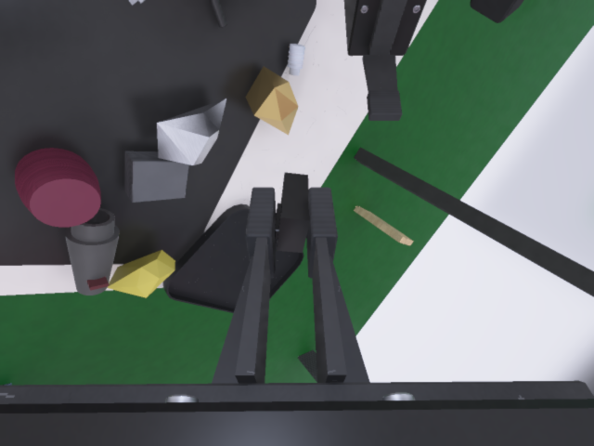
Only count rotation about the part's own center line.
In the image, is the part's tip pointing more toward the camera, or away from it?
away
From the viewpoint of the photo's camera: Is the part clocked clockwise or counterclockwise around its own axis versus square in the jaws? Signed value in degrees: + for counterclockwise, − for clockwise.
-6
